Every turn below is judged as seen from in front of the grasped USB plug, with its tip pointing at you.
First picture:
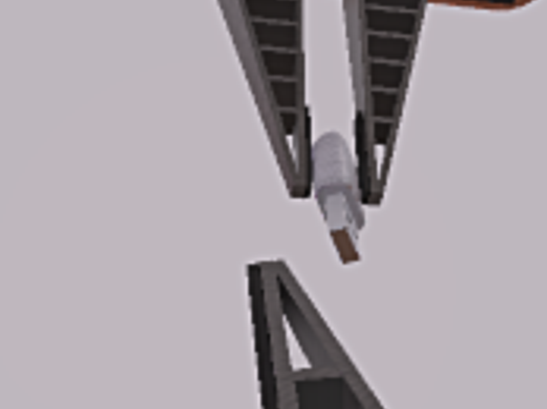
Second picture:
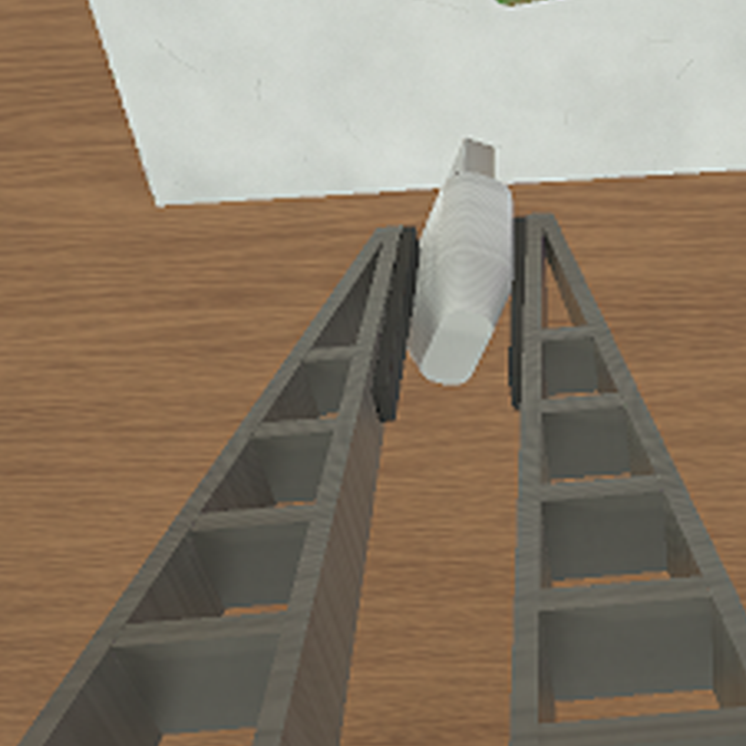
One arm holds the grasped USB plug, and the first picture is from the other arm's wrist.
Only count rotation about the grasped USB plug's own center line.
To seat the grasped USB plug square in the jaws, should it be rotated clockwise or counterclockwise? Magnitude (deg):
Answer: Clockwise, 28°

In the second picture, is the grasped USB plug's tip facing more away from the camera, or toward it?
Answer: Away

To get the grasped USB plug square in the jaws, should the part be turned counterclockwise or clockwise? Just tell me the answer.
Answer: Clockwise
